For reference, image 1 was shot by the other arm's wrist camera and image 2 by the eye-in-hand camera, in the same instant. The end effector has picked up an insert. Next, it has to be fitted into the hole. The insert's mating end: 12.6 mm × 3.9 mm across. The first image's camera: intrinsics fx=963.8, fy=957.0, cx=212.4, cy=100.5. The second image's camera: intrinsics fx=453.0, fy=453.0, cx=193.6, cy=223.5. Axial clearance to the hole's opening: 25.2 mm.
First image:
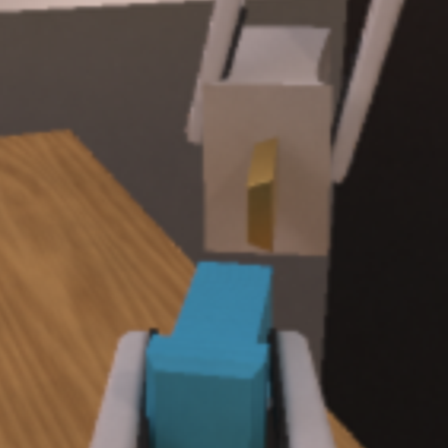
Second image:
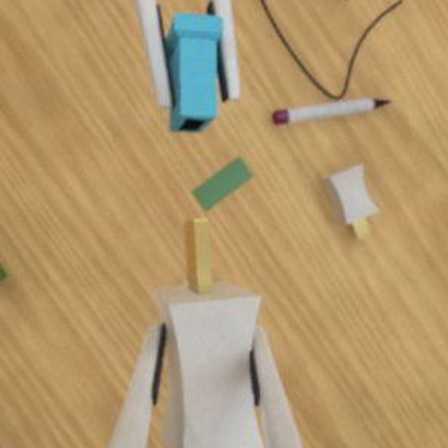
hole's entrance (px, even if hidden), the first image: (235, 327)
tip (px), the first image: (259, 216)
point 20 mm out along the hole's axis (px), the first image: (253, 256)
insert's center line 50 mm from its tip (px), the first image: (275, 112)
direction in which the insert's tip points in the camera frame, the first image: [-0.11, 0.30, -0.95]
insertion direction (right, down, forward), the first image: [-0.16, 0.30, -0.94]
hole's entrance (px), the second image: (191, 125)
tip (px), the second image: (196, 219)
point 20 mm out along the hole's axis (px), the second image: (193, 200)
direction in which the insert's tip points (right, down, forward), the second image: [-0.06, -1.00, 0.01]
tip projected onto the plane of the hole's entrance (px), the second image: (194, 121)
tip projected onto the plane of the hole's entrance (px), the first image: (237, 298)

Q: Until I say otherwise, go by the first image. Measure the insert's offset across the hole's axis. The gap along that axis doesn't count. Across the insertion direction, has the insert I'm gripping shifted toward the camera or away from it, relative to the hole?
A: It has shifted toward the camera.

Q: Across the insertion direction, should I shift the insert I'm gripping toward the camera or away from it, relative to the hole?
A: I should shift it away from the camera.

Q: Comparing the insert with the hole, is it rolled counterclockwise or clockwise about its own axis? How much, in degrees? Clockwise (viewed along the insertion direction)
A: clockwise, 1°

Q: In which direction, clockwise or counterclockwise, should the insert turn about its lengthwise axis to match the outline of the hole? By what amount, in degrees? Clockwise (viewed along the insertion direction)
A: counterclockwise, 1°

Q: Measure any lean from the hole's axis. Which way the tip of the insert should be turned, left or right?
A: It should be turned to the left.

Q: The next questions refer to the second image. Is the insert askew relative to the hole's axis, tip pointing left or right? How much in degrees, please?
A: left, 3°

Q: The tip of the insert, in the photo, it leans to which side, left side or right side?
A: left

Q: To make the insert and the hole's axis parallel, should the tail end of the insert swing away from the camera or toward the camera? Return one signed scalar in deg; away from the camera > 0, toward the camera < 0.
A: 0
